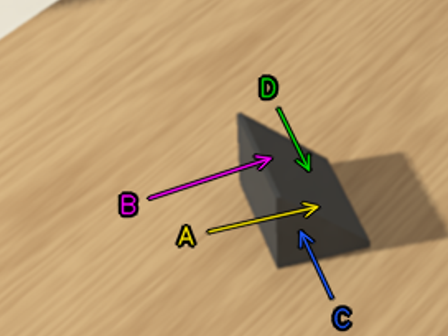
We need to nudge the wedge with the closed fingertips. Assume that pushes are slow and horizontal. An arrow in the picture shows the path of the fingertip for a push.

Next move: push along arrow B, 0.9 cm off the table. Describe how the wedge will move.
It slides, and turns clockwise by about 30° (seen from above).

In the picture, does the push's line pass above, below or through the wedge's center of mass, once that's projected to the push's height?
Above it

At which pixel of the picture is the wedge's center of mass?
(290, 193)

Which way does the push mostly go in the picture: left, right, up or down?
right

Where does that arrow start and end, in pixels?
From (149, 198) to (270, 158)
